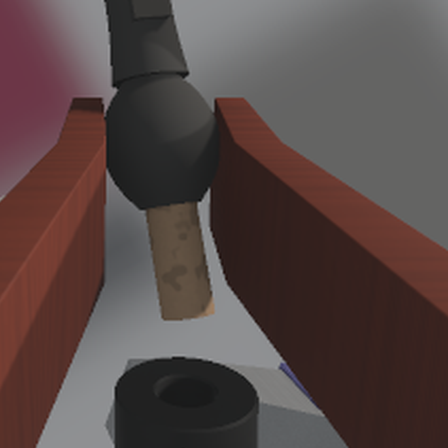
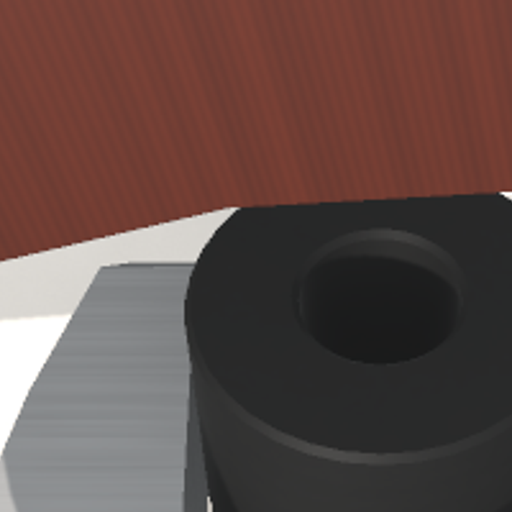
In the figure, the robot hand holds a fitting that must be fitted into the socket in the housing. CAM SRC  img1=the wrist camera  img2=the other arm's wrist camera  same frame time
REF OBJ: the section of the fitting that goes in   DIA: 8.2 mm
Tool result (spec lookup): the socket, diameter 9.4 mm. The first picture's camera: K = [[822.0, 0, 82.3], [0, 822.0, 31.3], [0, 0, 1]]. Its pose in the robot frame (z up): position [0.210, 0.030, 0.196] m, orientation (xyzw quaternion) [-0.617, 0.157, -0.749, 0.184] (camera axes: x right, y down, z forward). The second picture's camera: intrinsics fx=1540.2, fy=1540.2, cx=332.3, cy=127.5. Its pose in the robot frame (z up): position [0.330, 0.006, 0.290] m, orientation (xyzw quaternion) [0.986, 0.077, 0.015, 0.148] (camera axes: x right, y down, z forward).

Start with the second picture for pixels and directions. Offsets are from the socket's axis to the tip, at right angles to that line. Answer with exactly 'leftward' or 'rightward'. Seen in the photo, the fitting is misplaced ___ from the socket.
leftward
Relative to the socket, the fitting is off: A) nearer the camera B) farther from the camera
B
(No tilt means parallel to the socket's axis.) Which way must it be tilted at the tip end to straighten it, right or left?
right
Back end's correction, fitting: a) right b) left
b
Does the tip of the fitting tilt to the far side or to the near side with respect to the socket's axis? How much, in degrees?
near side, 3°
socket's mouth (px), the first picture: (185,390)
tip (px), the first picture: (188,316)
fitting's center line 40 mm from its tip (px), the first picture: (147,61)
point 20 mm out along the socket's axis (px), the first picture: (187,266)
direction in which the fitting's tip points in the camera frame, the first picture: [0.14, 0.96, -0.25]
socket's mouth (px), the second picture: (380,294)
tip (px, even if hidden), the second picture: (322,115)
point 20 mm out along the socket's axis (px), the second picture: (378,24)
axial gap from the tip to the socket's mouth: 13.3 mm
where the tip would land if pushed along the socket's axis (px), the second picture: (329,284)
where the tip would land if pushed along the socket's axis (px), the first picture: (187,400)
